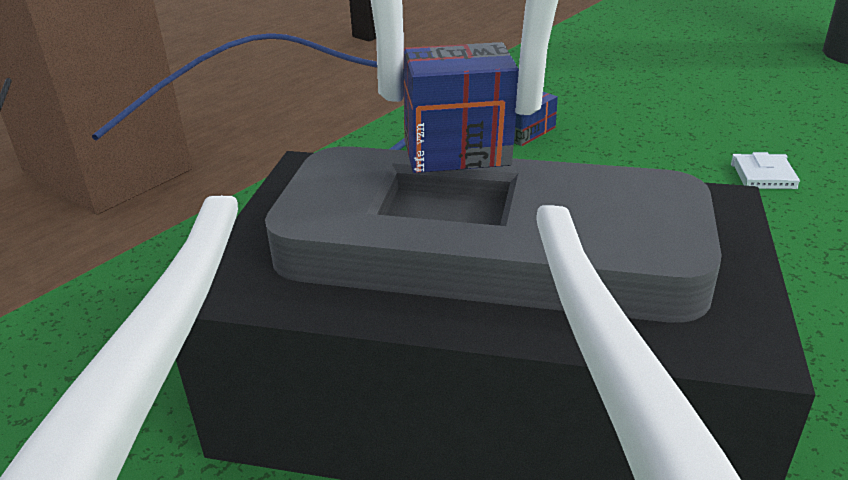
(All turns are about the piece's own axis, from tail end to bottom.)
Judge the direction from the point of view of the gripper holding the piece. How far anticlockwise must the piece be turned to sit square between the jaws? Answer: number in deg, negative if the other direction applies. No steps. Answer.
-20.9
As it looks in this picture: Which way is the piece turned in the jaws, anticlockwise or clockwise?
anticlockwise
